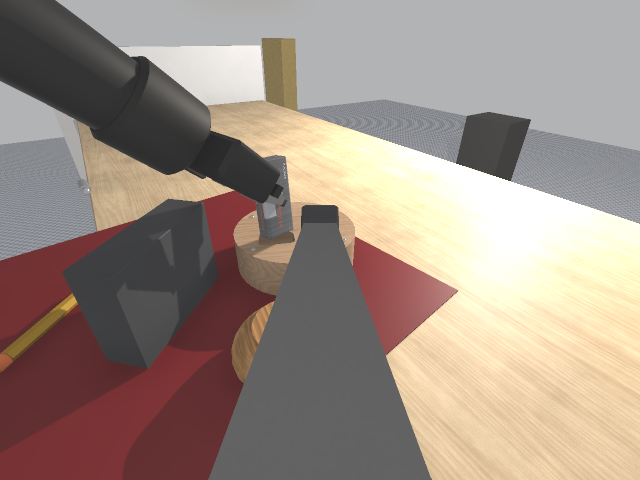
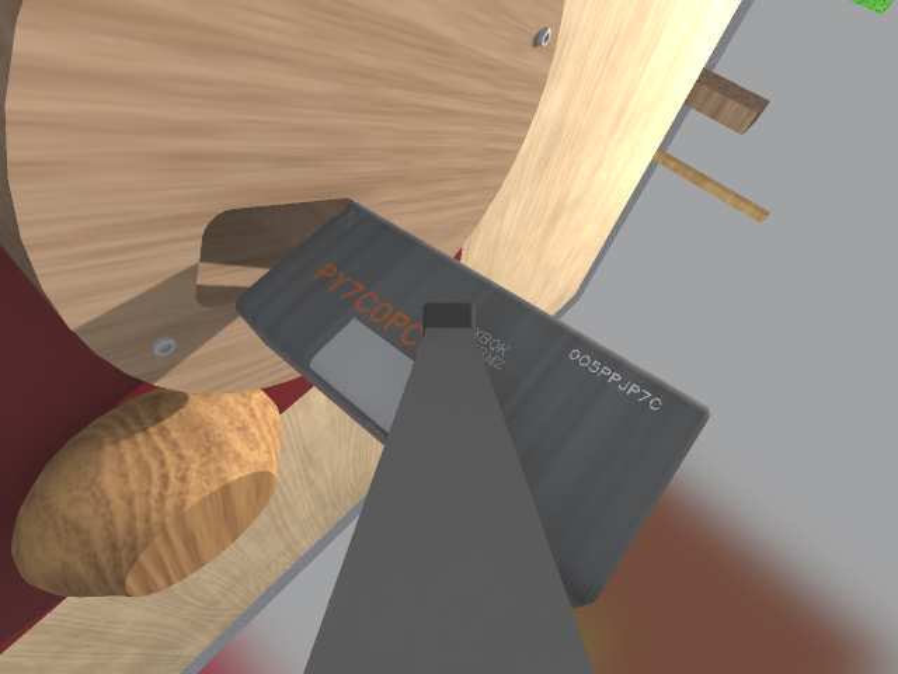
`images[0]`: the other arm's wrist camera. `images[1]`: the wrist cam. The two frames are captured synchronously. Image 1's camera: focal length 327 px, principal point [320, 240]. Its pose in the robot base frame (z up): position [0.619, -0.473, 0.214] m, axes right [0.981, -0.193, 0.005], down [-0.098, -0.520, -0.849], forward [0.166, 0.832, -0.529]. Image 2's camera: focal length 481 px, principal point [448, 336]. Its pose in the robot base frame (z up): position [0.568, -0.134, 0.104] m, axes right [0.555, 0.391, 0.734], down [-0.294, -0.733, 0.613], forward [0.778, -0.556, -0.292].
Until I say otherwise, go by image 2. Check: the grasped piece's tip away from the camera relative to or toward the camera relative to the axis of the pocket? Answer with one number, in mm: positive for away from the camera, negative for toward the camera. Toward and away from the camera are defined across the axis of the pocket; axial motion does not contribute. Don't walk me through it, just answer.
1.8
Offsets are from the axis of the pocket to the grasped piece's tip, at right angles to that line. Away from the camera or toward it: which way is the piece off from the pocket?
away
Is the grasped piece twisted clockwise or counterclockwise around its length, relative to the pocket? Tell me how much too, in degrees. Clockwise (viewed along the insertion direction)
35 degrees counterclockwise
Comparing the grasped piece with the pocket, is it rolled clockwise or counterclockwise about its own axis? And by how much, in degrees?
35 degrees counterclockwise
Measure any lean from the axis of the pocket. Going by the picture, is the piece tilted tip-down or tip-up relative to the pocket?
tip-down
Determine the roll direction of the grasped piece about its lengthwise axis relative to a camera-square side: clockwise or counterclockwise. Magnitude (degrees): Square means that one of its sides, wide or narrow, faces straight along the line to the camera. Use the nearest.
18 degrees clockwise
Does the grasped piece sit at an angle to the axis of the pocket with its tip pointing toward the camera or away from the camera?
Away
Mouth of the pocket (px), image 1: [276, 238]
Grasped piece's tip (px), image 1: [277, 232]
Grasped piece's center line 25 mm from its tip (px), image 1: [274, 208]
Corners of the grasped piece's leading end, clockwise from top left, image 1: [260, 235], [283, 226], [293, 229], [270, 239]
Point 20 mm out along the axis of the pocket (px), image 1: [275, 221]
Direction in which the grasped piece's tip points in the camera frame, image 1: [0.07, 0.91, 0.41]
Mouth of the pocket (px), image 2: [284, 249]
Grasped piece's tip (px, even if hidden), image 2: [311, 273]
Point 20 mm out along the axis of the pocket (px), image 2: [350, 308]
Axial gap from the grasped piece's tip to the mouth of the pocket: 7.2 mm
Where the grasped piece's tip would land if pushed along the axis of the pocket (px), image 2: [288, 253]
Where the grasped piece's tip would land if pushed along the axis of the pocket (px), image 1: [277, 238]
